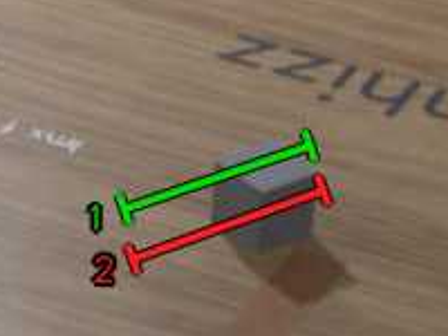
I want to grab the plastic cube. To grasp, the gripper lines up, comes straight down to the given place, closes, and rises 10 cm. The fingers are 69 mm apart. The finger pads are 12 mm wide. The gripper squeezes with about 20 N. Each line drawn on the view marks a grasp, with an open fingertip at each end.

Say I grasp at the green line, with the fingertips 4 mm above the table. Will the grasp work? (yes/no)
no
